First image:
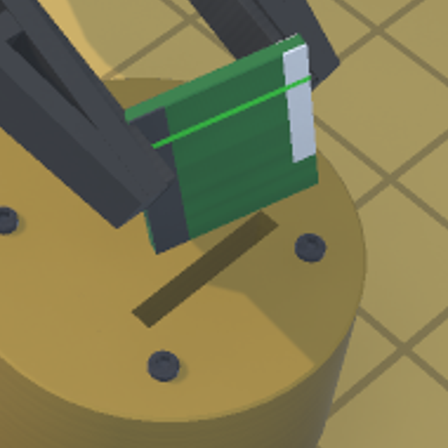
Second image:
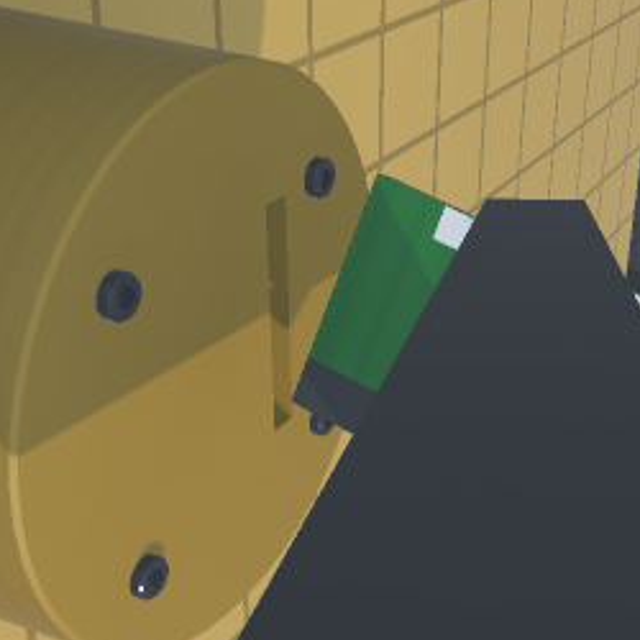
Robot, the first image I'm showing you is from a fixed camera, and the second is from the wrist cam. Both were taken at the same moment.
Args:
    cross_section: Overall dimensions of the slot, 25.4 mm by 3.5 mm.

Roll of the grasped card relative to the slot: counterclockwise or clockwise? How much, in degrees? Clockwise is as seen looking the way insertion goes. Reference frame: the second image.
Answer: Clockwise, 20.6°
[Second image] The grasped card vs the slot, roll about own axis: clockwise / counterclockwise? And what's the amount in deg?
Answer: Clockwise, 20.6°
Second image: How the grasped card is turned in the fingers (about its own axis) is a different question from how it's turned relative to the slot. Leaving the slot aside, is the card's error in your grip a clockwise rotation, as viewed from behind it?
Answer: Yes
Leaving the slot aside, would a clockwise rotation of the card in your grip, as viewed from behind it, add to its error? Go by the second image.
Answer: Yes
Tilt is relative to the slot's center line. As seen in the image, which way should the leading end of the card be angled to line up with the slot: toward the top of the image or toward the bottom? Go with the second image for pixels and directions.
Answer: bottom
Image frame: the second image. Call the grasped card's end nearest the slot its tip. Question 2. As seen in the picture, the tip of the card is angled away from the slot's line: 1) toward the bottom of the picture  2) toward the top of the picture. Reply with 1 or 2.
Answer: 2
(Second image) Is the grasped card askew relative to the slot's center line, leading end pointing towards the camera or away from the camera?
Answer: Towards
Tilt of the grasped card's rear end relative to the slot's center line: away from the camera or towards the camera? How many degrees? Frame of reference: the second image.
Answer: Away, 1.7°
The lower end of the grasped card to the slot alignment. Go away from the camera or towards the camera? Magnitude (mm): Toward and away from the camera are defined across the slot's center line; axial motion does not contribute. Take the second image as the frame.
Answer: Away, 3.2 mm
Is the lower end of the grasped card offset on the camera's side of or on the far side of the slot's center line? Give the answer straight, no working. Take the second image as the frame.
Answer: Camera's side
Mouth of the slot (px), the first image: (206, 267)
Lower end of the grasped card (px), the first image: (234, 214)
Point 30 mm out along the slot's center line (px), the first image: (229, 131)
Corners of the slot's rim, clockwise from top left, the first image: (130, 311), (260, 210), (279, 225), (149, 328)
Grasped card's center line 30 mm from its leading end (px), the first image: (215, 86)
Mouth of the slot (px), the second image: (280, 317)
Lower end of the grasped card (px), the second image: (337, 289)
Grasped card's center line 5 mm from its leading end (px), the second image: (380, 311)
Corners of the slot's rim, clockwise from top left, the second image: (265, 205), (285, 194), (292, 416), (274, 432)
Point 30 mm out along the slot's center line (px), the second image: (557, 390)
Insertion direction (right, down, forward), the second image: [-0.93, -0.24, 0.26]
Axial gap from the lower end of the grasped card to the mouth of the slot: 7.0 mm
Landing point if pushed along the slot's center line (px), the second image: (274, 273)
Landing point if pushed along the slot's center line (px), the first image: (229, 243)
